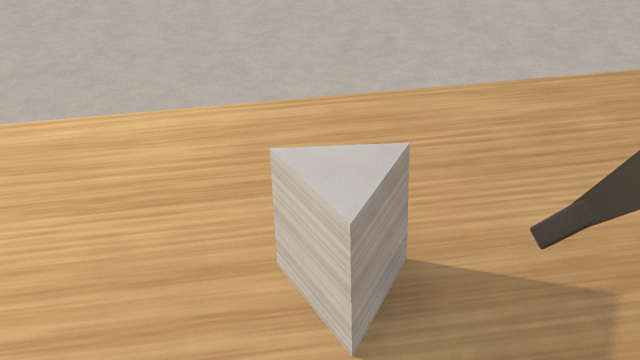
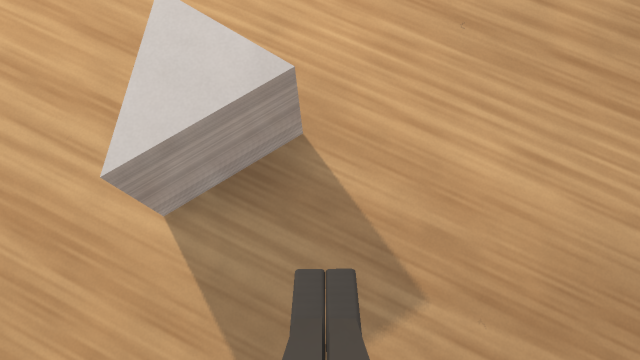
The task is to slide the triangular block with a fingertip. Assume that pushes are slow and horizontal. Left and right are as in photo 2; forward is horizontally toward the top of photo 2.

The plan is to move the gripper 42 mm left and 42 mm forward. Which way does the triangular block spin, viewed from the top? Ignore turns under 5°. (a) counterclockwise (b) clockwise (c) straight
b
